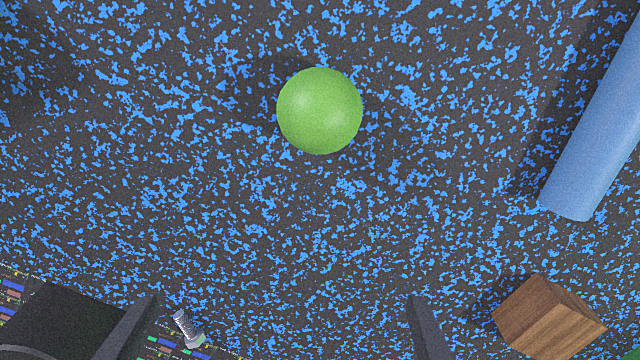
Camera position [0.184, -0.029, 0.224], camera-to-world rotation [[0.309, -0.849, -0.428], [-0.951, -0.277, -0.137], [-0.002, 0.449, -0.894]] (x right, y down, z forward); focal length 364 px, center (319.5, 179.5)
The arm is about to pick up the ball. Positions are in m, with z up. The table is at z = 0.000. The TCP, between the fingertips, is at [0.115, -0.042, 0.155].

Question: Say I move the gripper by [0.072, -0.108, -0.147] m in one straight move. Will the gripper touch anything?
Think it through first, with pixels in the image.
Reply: Path of the gripper's tip: [282, 303] to [521, 65]
Height above the table: 0.155 m to 0.008 m
Nothing is in the way.
Answer: No

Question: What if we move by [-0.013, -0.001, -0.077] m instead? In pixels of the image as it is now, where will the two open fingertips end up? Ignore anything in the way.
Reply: [223, 197] and [361, 196]

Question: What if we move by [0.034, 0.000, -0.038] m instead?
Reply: [221, 133] and [425, 133]

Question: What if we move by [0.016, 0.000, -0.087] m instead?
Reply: [240, 132] and [380, 131]

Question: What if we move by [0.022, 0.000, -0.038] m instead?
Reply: [213, 166] and [410, 166]

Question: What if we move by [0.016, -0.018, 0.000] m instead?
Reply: [240, 274] and [500, 274]

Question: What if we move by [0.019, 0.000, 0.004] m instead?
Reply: [162, 255] and [445, 255]

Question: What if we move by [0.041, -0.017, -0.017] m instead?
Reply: [271, 156] and [519, 156]
